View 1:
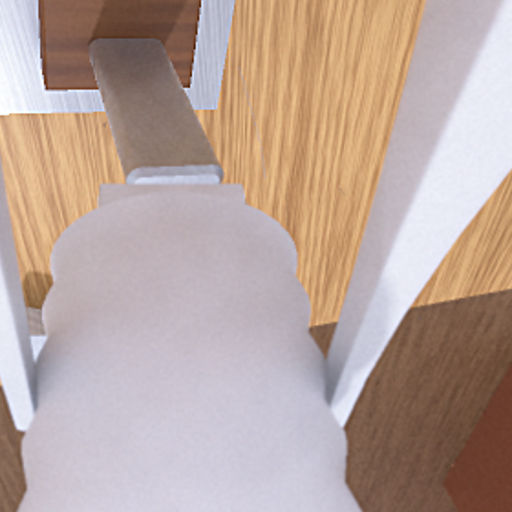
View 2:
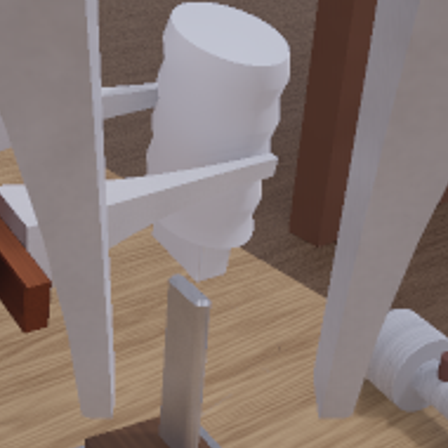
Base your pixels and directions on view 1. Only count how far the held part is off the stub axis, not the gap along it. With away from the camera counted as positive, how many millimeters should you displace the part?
6 mm
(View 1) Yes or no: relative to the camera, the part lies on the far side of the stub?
No
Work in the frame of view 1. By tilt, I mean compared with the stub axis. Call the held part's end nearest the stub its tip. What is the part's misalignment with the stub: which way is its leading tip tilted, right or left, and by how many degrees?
Right, 9 degrees
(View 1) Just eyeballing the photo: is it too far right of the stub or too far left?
It's too far left.
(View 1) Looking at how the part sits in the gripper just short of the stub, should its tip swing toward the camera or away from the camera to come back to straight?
Its tip should swing 4° toward the camera.
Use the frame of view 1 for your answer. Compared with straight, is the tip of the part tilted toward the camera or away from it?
The tip is tilted 4° away from the camera.
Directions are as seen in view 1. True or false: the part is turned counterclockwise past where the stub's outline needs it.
True
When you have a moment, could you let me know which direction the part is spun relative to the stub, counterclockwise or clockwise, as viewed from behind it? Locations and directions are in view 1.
Counterclockwise
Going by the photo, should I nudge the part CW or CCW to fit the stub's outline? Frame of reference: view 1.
Nudge it 4° CW.
